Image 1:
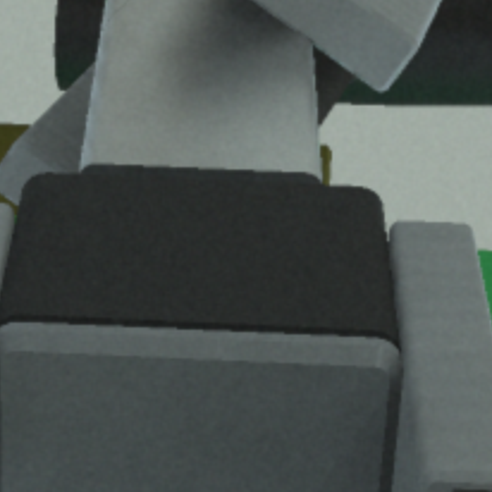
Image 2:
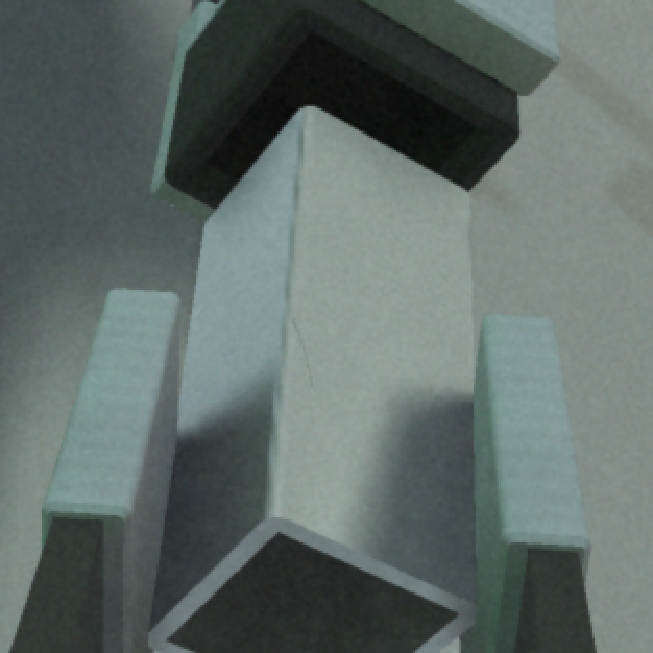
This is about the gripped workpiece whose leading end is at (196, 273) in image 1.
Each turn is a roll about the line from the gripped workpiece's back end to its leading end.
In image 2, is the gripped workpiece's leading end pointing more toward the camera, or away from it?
Away
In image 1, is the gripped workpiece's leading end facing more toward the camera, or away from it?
Toward
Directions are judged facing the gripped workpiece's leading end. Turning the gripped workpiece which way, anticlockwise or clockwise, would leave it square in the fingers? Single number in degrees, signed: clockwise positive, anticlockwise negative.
31
